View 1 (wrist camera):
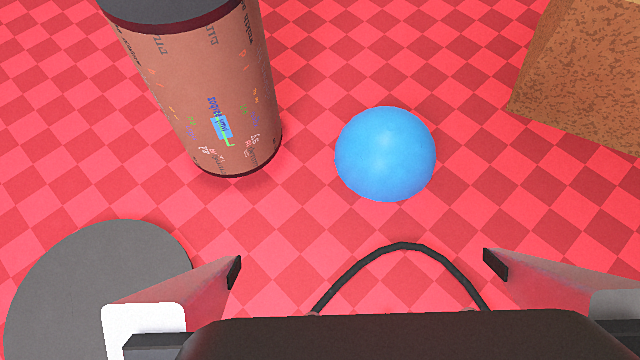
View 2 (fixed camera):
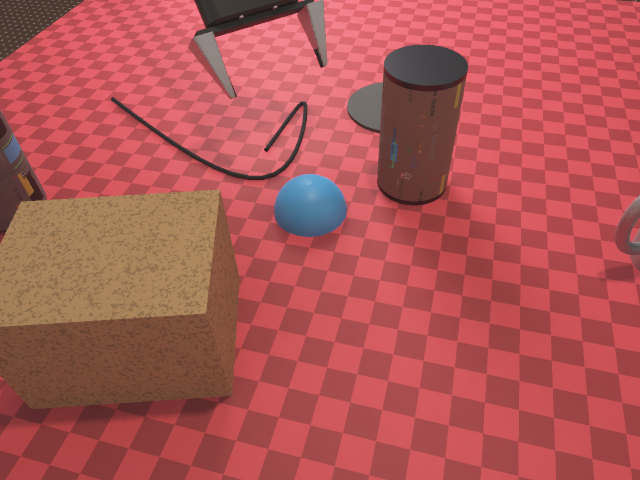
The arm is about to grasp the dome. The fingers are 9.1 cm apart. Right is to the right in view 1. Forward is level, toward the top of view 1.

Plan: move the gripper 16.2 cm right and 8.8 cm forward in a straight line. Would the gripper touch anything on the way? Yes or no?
Yes
